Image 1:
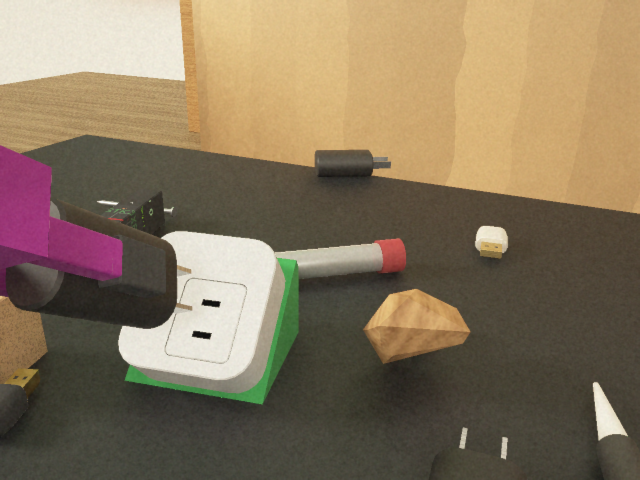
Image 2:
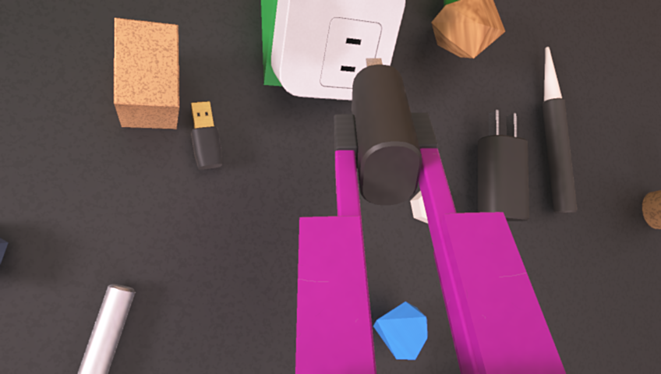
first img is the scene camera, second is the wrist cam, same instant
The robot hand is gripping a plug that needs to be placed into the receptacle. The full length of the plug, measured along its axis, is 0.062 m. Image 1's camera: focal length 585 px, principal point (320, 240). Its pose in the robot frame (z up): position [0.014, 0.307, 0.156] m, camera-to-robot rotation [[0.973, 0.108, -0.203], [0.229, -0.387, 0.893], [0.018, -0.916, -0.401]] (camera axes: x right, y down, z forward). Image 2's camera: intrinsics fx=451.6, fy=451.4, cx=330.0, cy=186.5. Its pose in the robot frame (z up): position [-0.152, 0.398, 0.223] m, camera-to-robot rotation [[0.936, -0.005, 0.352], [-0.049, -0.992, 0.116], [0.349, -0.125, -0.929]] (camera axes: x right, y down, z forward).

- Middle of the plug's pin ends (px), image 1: (184, 291)
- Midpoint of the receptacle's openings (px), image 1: (206, 319)
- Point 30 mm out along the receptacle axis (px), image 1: (179, 286)
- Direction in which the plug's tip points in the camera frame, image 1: [0.39, 0.24, 0.89]
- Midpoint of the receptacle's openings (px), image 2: (350, 55)
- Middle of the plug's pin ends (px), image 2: (372, 72)
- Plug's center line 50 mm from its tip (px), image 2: (386, 152)
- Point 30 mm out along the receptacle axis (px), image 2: (375, 76)
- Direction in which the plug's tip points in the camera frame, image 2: [-0.03, -0.72, 0.70]
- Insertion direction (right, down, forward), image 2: [-0.30, -0.52, 0.80]
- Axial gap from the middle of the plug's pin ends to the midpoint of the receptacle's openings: 26 mm
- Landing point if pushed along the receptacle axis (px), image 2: (351, 55)
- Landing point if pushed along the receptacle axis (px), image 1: (207, 318)
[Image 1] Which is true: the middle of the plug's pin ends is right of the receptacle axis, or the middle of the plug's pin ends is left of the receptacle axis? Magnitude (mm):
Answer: 0 mm
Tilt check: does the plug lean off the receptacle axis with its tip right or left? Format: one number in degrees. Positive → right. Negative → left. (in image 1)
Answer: 16
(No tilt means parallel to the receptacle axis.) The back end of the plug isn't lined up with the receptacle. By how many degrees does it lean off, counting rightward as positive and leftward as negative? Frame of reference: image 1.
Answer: -16°
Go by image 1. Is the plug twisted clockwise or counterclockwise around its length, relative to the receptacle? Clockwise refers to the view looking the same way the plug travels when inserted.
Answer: Counterclockwise
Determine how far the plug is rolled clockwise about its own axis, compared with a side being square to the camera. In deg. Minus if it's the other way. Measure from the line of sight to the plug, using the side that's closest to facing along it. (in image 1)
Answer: -22
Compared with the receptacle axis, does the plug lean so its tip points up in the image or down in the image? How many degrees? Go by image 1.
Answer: Up, 13 degrees
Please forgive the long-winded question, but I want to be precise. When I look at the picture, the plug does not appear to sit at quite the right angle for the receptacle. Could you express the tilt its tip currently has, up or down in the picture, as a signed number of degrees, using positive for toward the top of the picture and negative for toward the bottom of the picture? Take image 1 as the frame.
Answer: +13°
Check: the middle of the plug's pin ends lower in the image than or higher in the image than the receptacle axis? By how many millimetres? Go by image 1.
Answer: 0 mm
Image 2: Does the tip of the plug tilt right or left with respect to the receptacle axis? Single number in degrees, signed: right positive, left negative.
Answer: 16
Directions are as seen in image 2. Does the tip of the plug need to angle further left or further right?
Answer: Further left
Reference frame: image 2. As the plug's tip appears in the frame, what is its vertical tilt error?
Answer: Tip tilted up
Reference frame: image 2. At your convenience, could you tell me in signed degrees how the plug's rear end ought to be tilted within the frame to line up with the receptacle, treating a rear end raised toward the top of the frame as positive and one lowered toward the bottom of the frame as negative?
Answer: +13°
